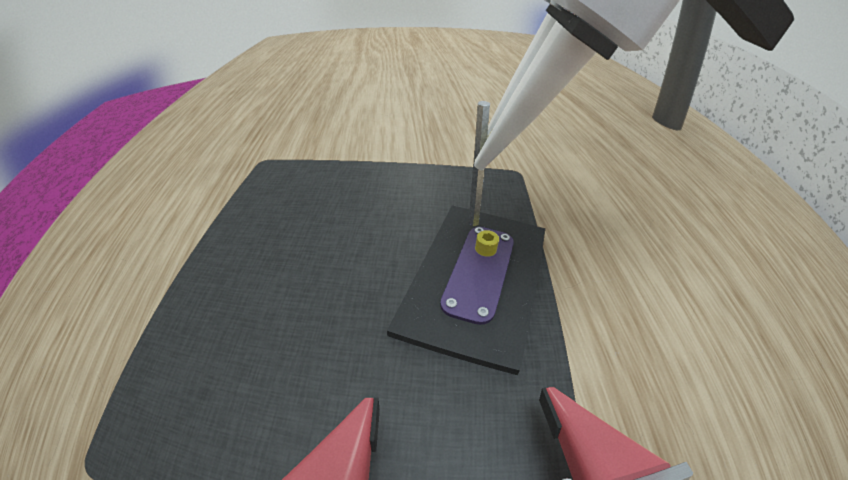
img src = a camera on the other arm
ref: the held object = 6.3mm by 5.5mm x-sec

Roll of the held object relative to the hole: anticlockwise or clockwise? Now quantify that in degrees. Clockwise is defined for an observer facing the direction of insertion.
Unclear from this view: somewhere between 1 degree clockwise and 30 degrees anticlockwise. I'd look again from closer, or from another side.
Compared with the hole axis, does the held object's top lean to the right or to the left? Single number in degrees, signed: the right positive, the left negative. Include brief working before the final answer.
Tip at (473, 223)
50 mm back along its center line: (481, 138)
If it were straight, that would be at (485, 139)
The difference has a component of 4.0 px to the left
At about 2.16 px/mm, that's 4.0 / 2.16 = 1.9 mm
Its top leans asin(1.9 / 50) = 2° that way, so its tip points to the right
Answer: -2
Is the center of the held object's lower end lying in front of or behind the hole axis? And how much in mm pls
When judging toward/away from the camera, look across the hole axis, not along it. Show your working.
Tip at (473, 223), hole at (488, 237)
Gap along the axis ≈ 3.4 mm
Pushed straight in, it lands at (472, 228)
Its miss has a component of 6.4 px away from the viewer
Scale that way ≈ 1.17 px/mm
Offset = 6.4 / 1.17 = 5.5 mm
Answer: 5.5 mm behind
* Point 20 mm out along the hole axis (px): (493, 206)
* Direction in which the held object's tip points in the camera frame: [0.01, 0.75, 0.66]
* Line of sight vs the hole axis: 50 degrees
